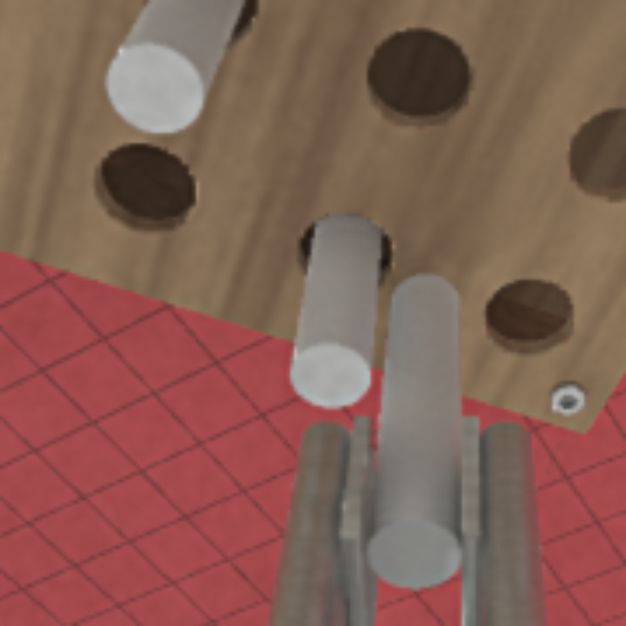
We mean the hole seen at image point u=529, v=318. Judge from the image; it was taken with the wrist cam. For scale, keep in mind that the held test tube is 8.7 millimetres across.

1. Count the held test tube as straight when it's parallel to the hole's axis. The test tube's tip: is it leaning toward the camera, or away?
away
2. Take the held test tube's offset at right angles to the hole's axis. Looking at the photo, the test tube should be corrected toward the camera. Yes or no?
No
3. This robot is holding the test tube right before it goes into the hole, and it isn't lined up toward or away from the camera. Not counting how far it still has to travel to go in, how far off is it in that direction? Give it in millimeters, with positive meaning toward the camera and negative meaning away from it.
+6.6 mm
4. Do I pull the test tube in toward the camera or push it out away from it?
Push it out away from the camera, 6.6 mm.
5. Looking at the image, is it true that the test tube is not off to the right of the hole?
Yes
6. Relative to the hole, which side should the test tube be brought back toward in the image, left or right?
Right
